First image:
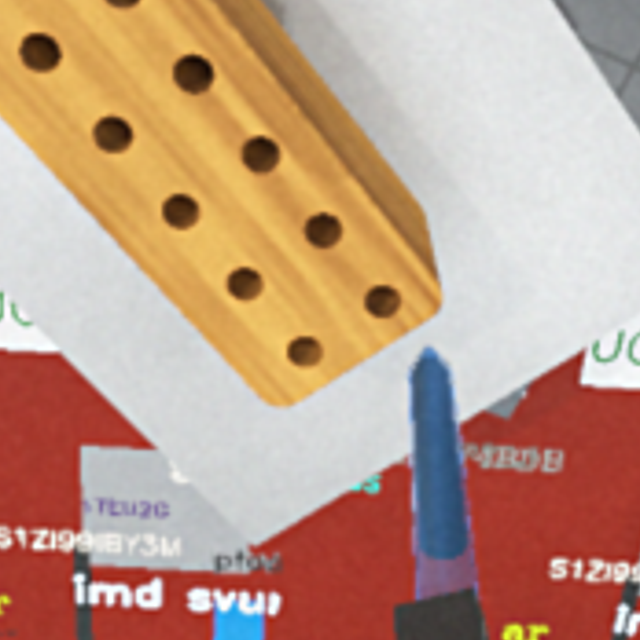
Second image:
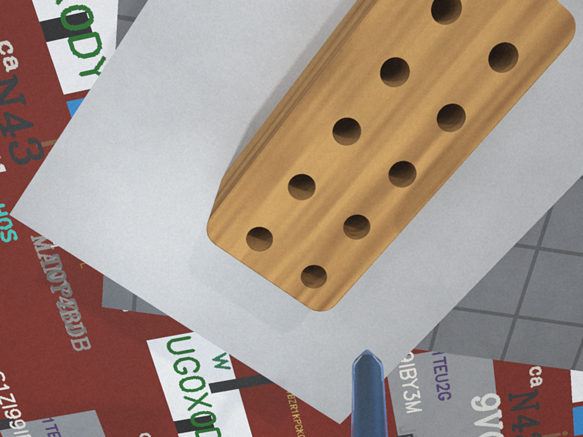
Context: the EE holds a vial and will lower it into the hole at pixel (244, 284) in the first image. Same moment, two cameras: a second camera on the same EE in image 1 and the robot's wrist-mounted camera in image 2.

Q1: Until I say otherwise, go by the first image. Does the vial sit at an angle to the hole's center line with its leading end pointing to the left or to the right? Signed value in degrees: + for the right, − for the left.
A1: 2

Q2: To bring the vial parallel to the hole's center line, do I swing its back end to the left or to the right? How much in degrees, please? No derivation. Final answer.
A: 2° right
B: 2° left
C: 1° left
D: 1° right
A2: A
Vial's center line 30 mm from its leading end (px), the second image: [369, 425]

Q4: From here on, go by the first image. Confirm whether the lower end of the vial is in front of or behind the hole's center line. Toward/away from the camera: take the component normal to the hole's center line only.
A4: In front
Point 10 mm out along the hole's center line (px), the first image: [240, 306]

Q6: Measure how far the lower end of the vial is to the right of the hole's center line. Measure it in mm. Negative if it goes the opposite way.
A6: 36.5

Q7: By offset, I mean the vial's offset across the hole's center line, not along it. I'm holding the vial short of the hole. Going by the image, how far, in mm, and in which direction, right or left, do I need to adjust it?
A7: 36.5 mm, left
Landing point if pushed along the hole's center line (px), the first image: [412, 254]

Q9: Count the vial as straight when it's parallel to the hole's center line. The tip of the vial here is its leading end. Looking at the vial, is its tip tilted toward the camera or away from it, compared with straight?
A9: toward
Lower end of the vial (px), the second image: [367, 352]
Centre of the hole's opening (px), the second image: [301, 187]
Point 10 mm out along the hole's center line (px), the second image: [302, 198]
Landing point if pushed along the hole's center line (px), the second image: [353, 284]
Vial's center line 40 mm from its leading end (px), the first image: [441, 520]
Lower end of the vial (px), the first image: [428, 349]

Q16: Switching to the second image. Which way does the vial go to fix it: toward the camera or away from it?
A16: Toward the camera, 35.4 mm.

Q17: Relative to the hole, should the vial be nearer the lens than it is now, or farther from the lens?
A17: Nearer

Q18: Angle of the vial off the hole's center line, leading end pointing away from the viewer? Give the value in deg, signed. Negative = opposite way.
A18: 2

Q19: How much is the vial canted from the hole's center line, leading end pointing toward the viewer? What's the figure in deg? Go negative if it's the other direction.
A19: -2
